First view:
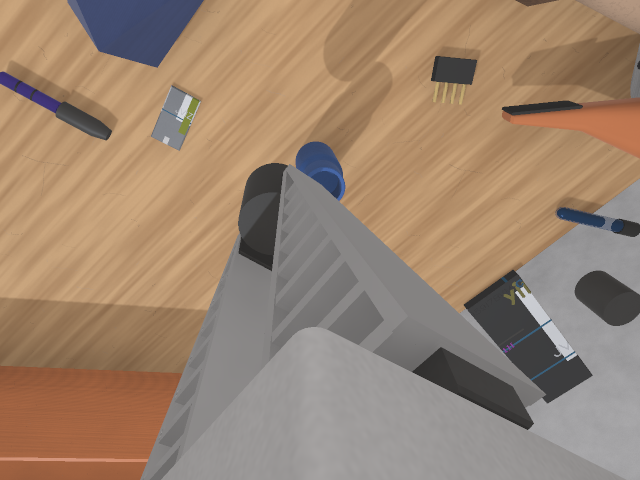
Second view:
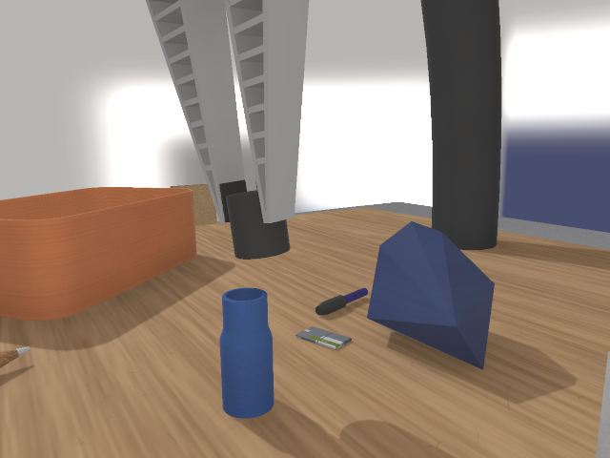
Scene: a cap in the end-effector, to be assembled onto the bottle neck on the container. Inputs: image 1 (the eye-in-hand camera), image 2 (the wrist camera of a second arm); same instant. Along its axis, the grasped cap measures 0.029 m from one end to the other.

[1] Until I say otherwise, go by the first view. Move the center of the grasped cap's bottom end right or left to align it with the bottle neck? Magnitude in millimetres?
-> Right, 22 mm
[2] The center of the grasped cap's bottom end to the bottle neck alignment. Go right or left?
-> Right
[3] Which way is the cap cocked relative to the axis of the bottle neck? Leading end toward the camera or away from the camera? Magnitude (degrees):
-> Toward, 7°
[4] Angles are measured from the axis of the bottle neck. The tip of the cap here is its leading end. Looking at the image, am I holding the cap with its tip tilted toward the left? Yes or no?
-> No
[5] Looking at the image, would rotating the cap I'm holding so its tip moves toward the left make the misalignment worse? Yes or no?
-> No
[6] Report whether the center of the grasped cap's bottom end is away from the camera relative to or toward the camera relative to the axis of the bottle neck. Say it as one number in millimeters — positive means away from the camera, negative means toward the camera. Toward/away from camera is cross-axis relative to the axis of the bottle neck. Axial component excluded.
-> -6
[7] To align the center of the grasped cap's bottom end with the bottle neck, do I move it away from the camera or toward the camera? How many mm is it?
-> Away, 6 mm
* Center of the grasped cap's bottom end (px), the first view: (276, 192)
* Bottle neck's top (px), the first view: (324, 188)
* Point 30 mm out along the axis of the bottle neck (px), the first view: (331, 209)
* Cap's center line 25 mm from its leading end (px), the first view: (274, 219)
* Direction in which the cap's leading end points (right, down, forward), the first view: [-0.07, -0.52, 0.85]
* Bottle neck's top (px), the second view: (244, 294)
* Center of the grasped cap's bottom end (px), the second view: (262, 252)
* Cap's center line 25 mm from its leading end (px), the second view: (255, 201)
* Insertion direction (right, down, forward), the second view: [0.01, 0.98, 0.19]
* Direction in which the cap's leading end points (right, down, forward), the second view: [0.13, 0.98, 0.15]
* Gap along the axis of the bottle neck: 14 mm
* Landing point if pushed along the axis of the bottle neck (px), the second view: (263, 280)
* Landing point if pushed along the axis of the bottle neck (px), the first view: (276, 183)
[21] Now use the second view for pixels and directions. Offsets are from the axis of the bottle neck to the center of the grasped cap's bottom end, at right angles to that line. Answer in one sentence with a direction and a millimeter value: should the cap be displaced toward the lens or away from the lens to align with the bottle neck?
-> It should be displaced 21 mm toward the lens.
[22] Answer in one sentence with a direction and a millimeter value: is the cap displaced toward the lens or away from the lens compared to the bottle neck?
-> It is displaced 21 mm away from the lens.
